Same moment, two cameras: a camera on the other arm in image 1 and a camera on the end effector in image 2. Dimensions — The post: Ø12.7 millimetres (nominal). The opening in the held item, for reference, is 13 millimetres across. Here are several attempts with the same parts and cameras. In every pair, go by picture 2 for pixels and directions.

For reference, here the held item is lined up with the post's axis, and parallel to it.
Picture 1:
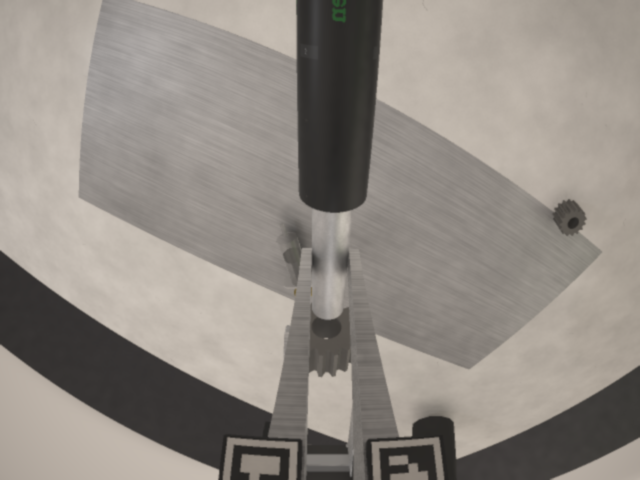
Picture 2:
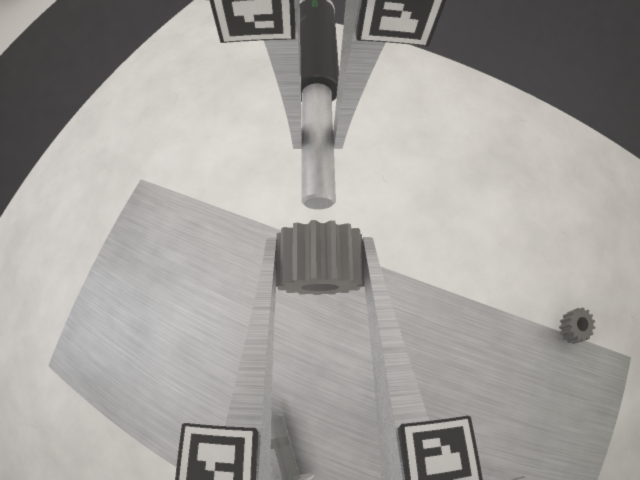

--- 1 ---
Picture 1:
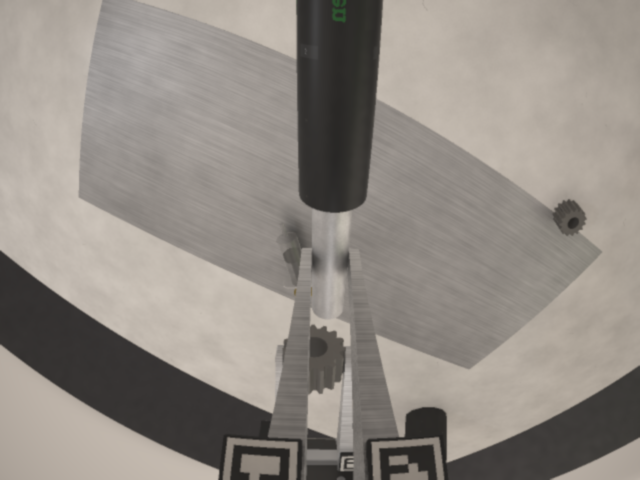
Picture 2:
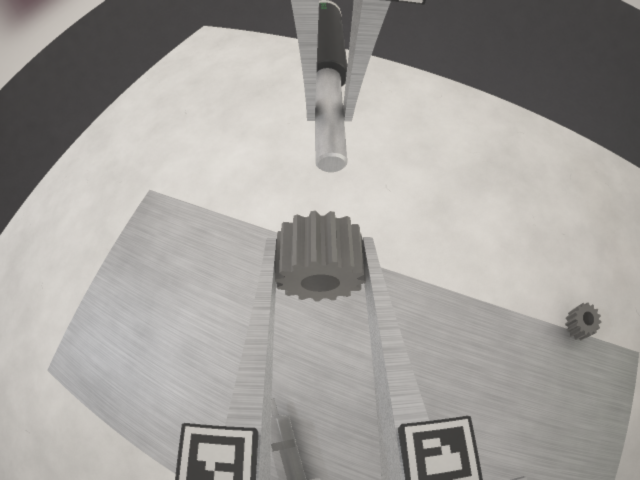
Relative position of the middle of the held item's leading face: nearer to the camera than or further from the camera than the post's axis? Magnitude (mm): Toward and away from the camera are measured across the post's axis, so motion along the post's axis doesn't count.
further, 1.0 mm
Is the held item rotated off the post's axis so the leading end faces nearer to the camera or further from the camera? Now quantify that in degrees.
further, 8°
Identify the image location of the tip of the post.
x=331, y=164
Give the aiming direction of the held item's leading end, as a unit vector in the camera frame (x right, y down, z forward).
[-0.01, -0.84, 0.54]

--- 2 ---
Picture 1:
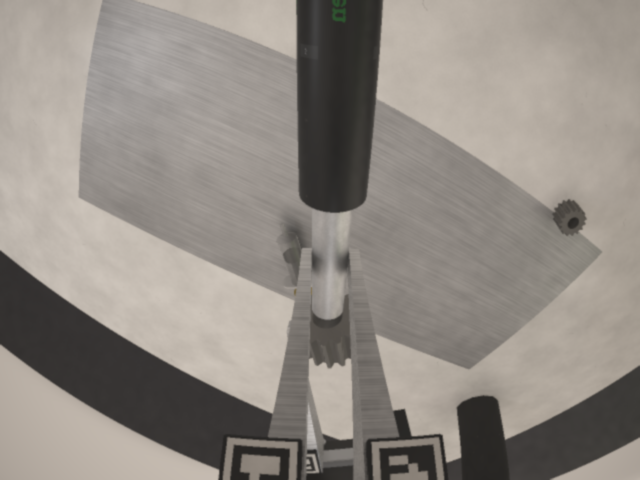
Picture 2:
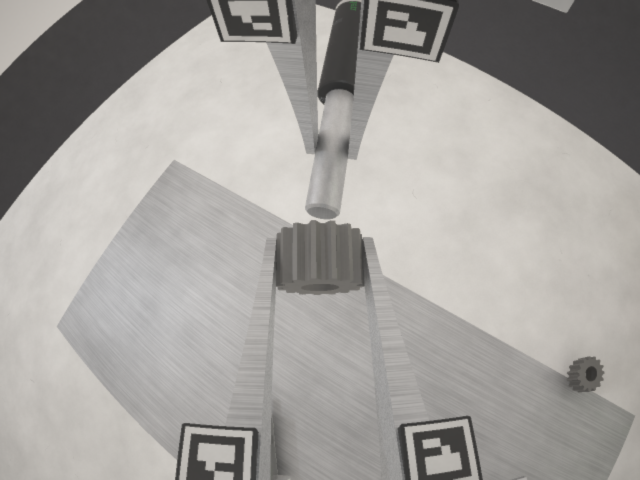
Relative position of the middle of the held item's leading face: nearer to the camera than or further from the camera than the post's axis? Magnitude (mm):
further, 2.0 mm
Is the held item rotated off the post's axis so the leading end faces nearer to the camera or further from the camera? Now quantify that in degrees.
further, 1°
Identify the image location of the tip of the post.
x=321, y=213
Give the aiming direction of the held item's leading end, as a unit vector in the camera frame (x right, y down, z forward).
[-0.01, -0.95, 0.31]

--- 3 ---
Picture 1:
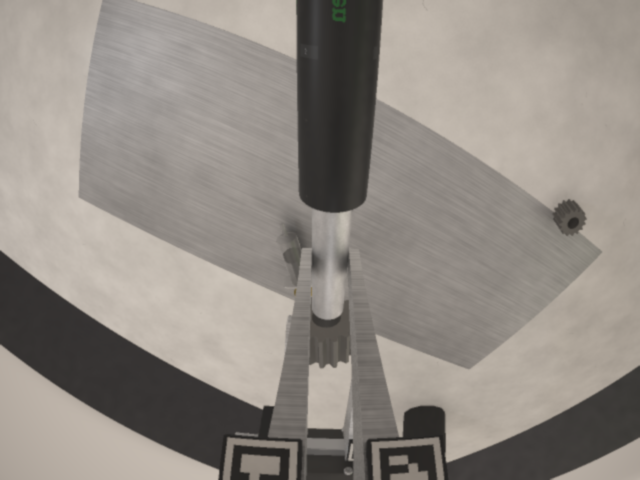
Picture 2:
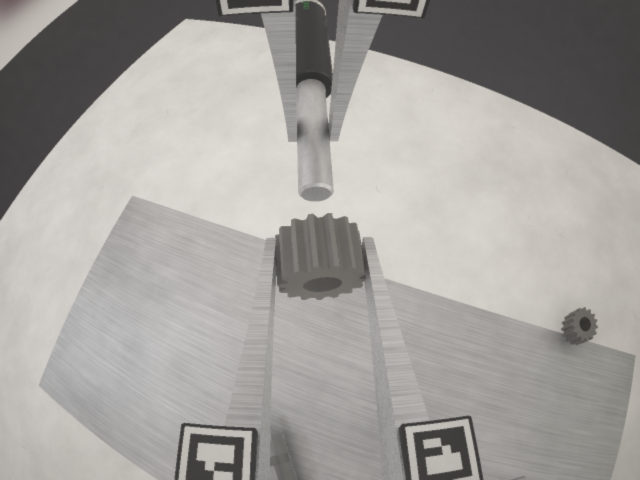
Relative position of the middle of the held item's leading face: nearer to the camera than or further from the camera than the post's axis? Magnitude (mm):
further, 6.1 mm
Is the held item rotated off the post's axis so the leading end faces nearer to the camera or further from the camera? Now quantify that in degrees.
further, 6°
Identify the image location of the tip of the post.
x=316, y=194
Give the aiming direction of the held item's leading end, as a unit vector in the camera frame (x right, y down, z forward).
[-0.10, -0.88, 0.47]

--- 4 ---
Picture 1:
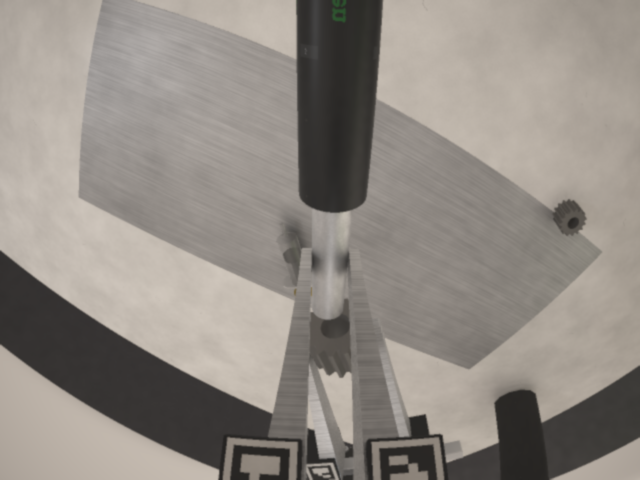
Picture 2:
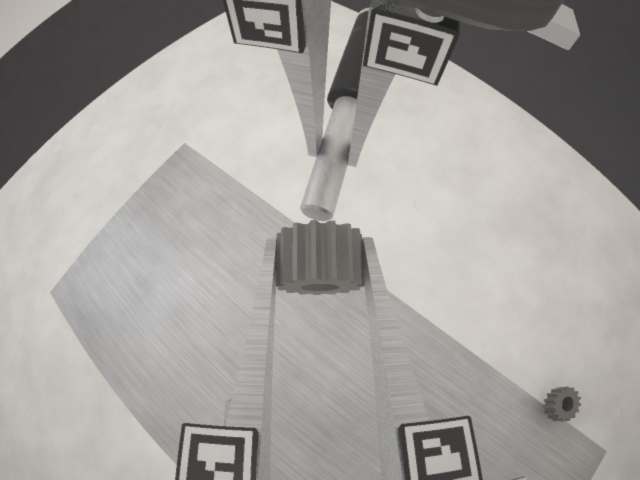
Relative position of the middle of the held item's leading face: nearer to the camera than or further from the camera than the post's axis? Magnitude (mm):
nearer, 2.8 mm
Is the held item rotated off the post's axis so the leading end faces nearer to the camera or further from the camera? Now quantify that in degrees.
further, 2°
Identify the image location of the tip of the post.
x=315, y=214
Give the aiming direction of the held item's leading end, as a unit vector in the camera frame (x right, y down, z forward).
[-0.01, -0.95, 0.31]

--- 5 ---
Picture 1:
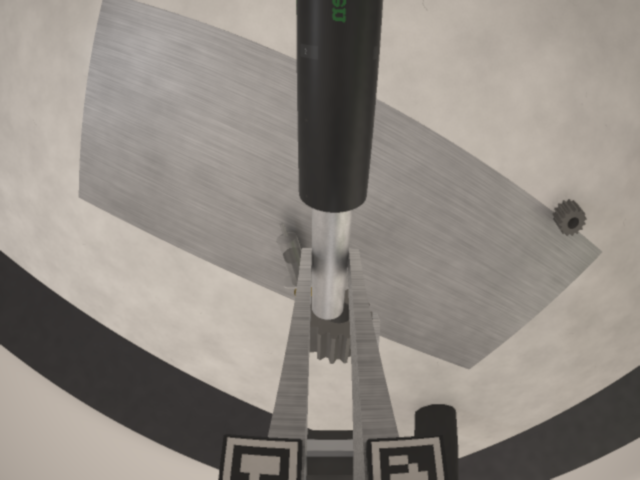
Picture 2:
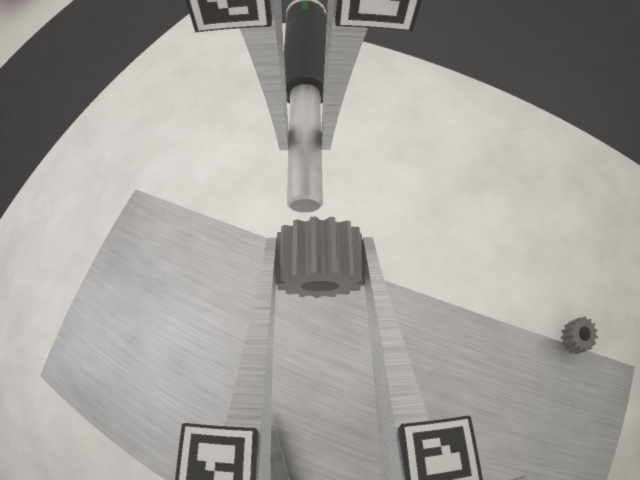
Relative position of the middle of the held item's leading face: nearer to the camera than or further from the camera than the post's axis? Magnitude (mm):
further, 5.6 mm
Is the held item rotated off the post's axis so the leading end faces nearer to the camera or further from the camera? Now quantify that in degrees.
further, 3°
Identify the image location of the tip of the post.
x=304, y=206
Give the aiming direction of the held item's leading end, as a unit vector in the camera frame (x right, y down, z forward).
[-0.01, -0.92, 0.40]
